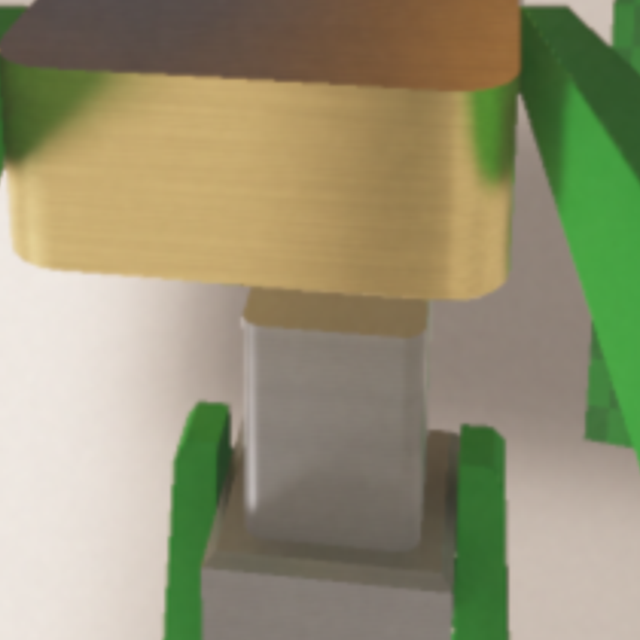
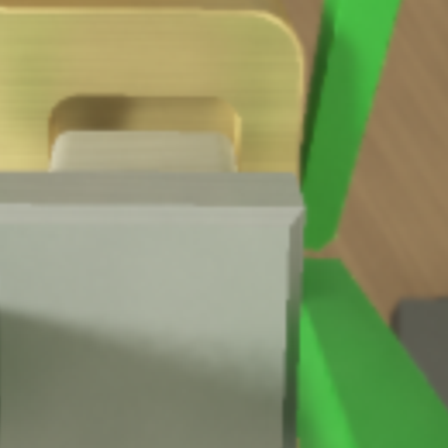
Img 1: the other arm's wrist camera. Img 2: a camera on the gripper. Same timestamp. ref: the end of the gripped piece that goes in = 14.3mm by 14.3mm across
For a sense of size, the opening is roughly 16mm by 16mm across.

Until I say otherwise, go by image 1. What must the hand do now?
It's lined up and straight, so slide it straight in.
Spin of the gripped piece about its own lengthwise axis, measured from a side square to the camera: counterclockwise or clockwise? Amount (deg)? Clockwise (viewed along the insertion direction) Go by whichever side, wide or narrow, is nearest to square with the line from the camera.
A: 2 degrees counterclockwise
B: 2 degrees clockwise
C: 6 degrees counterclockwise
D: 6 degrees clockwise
C
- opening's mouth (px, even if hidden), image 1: (342, 191)
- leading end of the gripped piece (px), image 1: (341, 282)
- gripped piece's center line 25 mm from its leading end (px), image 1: (338, 536)
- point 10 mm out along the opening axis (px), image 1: (341, 301)
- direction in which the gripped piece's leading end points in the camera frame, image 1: [0.00, -0.95, -0.32]
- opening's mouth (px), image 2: (143, 188)
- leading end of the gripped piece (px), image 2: (142, 218)
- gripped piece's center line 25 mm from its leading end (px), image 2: (141, 335)
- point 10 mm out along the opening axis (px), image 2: (142, 225)
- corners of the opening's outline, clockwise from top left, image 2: (47, 94), (240, 96), (235, 278), (48, 276)
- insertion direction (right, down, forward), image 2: [0.02, -0.27, 0.96]
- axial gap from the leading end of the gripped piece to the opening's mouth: 8.3 mm
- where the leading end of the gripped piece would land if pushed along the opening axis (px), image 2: (143, 188)
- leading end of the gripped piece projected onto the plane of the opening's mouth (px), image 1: (342, 191)
